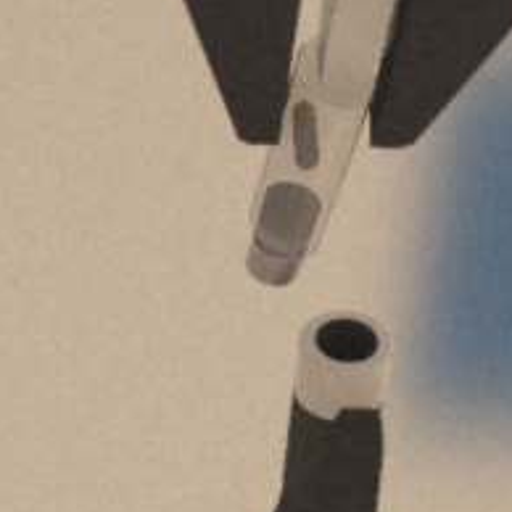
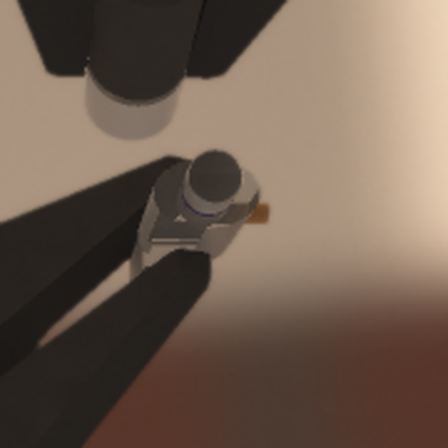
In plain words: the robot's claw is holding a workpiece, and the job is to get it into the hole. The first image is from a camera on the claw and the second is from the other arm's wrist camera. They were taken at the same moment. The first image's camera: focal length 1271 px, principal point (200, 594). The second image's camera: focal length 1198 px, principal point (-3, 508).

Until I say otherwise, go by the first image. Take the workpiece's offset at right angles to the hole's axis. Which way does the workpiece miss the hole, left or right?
left

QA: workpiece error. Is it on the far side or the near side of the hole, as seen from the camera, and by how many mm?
Far side, 8.0 mm

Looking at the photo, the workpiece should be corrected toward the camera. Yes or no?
Yes

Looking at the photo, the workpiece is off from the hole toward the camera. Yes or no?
No

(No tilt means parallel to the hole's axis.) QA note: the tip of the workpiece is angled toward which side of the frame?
Left

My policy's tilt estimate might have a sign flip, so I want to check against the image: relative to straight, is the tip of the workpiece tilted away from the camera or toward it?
The tip is tilted toward the camera.

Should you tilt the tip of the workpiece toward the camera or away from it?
away
